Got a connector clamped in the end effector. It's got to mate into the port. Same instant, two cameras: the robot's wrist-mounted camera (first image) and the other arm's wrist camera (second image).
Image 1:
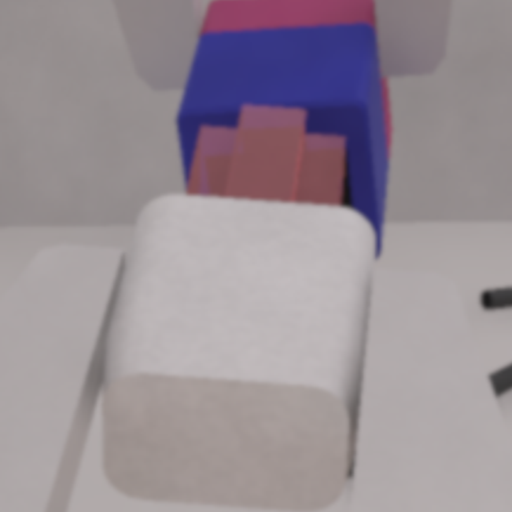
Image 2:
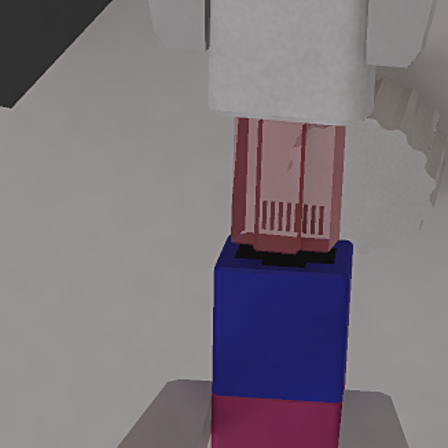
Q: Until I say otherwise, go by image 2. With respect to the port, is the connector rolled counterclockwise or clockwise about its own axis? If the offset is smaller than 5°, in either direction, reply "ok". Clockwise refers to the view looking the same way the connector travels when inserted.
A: clockwise

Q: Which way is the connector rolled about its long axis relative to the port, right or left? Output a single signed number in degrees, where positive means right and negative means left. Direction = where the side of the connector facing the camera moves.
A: -9

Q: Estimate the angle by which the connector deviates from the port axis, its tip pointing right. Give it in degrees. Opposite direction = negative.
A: 0

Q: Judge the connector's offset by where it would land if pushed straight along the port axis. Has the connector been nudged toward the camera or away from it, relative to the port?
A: Toward it

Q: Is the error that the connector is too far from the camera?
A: No

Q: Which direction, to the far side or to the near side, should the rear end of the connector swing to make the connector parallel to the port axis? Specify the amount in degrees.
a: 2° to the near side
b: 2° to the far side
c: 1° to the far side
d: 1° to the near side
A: a

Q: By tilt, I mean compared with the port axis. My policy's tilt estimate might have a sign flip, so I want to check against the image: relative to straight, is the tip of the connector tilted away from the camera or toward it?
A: The tip is tilted toward the camera.
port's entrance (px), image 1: x=279, y=188
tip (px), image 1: x=271, y=165
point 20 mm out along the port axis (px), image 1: x=257, y=310
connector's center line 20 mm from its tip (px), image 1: x=249, y=297
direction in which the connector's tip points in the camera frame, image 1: [0.05, -0.53, 0.85]
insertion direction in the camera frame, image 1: [0.05, -0.49, 0.87]
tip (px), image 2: x=285, y=242
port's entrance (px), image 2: x=286, y=252
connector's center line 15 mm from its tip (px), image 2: x=291, y=114
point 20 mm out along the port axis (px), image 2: x=292, y=86
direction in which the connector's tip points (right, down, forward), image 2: [-0.06, 0.94, 0.33]
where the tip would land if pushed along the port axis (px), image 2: x=285, y=260
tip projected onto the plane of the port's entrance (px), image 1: x=274, y=153
